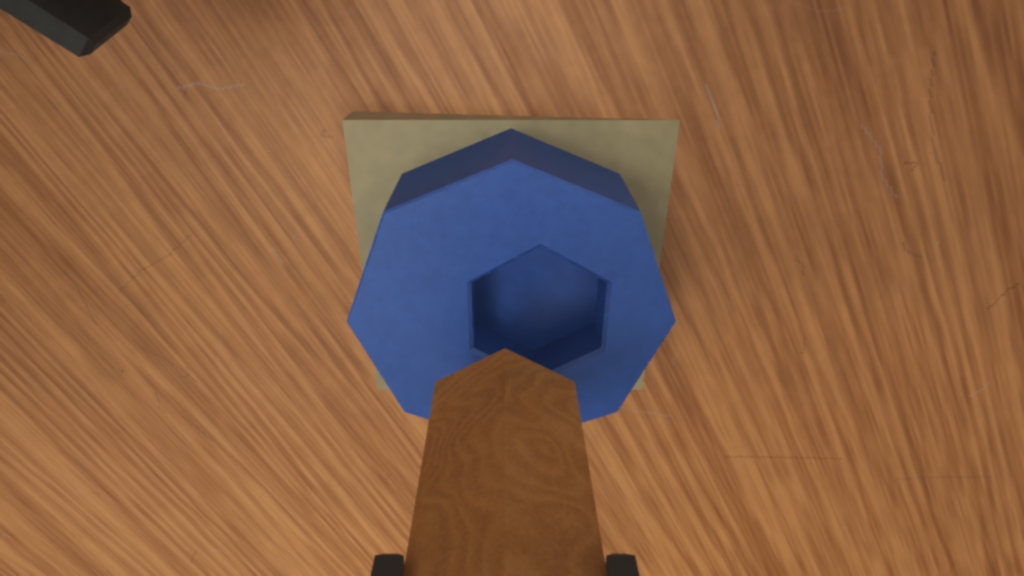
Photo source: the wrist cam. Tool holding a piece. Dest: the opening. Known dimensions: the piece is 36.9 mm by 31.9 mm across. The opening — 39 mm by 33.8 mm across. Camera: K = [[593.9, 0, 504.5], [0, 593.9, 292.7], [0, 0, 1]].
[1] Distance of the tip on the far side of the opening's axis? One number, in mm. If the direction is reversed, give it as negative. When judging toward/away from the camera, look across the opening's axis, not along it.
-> 13.5
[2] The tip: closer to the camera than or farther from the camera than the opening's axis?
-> Farther
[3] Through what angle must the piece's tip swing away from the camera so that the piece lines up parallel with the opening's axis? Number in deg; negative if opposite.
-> 0
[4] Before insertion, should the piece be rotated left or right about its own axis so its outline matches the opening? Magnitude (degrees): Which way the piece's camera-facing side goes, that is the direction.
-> 0 degrees
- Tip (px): (505, 413)
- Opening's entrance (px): (538, 317)
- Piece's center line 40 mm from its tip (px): (505, 561)
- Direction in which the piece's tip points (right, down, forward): [0.00, -0.48, 0.88]
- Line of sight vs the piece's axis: 40 degrees
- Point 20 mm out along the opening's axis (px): (542, 363)
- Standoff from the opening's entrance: 20.4 mm
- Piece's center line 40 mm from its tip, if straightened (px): (505, 561)
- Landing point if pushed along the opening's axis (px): (505, 362)
